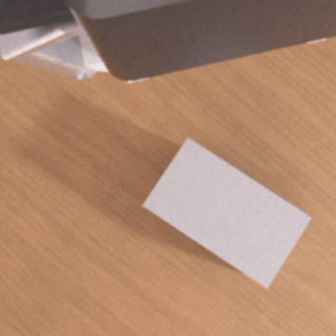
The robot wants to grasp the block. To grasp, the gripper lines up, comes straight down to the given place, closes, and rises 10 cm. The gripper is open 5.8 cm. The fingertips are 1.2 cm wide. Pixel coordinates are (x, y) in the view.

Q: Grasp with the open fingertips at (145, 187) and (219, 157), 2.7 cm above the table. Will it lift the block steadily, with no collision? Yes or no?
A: No
